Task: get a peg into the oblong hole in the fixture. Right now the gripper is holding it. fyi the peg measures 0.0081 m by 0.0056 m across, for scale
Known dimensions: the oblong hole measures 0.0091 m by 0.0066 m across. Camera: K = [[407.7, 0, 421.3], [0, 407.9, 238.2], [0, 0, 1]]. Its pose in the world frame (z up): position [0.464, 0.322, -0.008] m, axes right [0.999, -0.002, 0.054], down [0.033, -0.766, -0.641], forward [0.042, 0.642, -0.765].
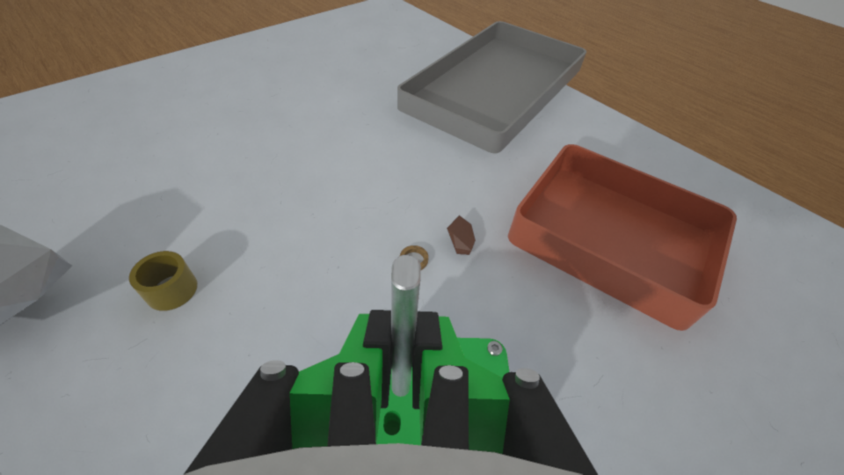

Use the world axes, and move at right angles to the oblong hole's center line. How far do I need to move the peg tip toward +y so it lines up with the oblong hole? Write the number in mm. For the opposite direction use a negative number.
0

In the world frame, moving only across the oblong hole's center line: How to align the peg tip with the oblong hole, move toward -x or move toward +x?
-x
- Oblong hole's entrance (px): (392, 422)

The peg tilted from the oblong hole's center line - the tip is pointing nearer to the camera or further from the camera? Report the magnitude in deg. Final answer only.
1° further
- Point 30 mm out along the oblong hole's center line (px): (392, 395)
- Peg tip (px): (401, 383)

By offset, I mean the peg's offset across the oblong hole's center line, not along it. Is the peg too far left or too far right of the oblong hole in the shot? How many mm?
Right, 3 mm

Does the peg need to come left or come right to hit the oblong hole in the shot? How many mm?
Left, 3 mm
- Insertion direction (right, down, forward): [-0.05, 0.64, 0.77]
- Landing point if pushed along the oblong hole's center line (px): (399, 423)

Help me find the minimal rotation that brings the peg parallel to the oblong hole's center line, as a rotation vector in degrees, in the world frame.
[-1, 0, 0]

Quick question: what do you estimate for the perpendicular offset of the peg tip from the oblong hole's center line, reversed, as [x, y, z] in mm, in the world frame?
[-2.8, 0.1, 0.0]

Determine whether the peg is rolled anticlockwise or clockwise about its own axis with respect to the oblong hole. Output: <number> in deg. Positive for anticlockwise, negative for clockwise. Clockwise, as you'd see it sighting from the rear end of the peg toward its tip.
-1

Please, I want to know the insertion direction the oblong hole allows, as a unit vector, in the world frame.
[0.00, 0.00, -1.00]
